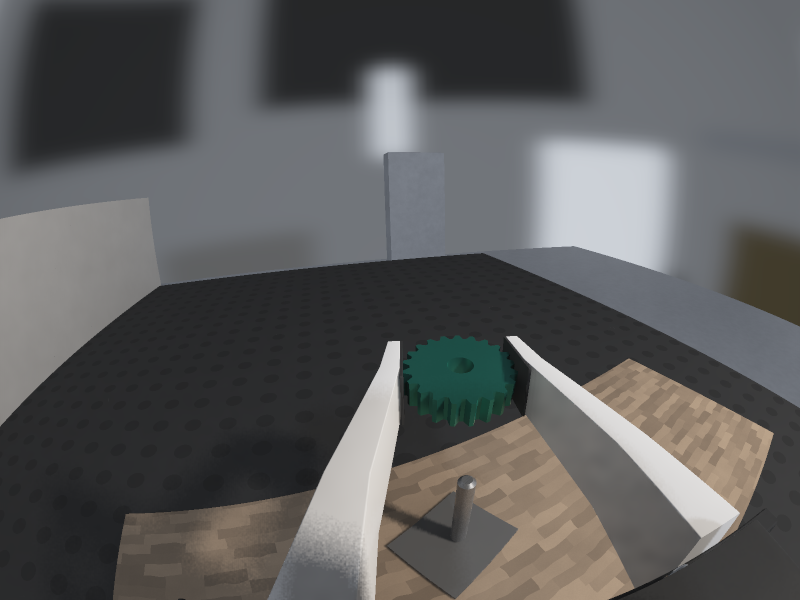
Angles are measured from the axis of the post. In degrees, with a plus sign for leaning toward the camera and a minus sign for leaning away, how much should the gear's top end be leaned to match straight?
-5°
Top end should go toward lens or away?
away
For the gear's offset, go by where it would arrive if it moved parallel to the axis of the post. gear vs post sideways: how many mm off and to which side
8.2 mm, left
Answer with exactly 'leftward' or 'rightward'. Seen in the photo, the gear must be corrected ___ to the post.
rightward
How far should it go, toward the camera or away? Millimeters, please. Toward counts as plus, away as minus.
-3.1 mm
